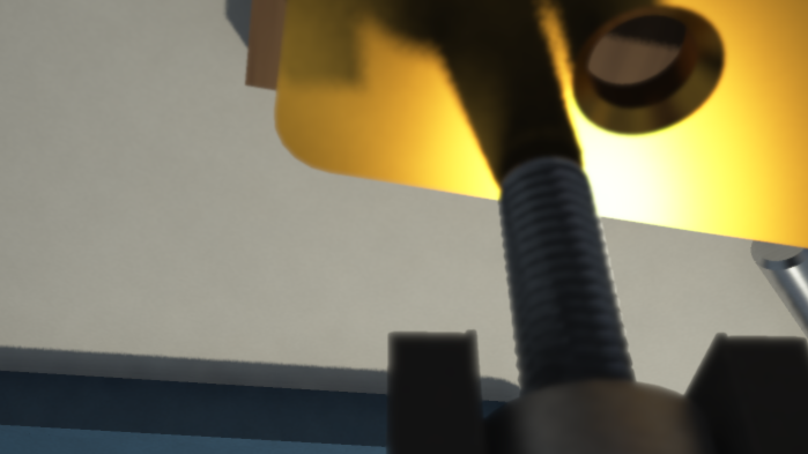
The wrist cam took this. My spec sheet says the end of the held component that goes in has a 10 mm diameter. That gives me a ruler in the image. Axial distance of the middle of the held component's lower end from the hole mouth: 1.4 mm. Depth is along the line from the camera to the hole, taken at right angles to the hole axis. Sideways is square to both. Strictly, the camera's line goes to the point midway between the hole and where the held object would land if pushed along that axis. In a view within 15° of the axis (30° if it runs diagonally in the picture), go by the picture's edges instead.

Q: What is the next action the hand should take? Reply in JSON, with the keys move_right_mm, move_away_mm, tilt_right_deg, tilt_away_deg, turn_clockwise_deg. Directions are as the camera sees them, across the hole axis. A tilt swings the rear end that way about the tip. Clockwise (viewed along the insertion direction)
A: {"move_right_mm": 12.5, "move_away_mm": -8.9, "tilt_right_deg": 2, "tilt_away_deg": -4, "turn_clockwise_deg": 0}
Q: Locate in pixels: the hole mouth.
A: [646, 75]
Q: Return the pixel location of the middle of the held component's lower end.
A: [544, 189]
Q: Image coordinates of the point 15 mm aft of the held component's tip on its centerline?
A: [563, 301]
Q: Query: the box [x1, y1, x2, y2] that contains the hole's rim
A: [591, 25, 703, 120]
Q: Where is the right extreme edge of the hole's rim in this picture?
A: [702, 57]
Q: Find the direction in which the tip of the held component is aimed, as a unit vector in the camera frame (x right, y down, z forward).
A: [0.01, -0.76, 0.65]
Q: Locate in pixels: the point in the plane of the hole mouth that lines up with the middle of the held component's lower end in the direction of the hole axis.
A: [542, 180]
